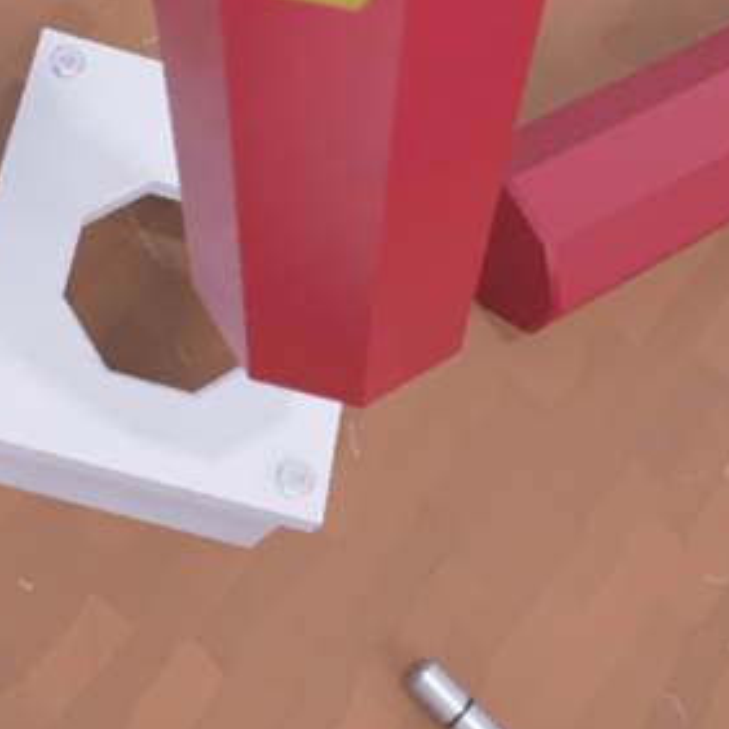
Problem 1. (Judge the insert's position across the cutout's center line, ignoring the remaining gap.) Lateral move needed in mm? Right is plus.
-8.2 mm

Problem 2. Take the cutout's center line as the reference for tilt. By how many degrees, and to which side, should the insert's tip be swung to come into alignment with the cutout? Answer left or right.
16 degrees, left

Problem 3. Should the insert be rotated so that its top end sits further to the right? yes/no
yes

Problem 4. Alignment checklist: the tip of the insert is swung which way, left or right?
right

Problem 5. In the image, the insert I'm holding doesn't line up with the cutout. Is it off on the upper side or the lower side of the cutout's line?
lower

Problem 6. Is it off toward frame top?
No

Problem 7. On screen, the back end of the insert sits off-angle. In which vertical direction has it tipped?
Up

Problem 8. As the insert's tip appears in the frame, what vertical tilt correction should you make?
Tip tilted up
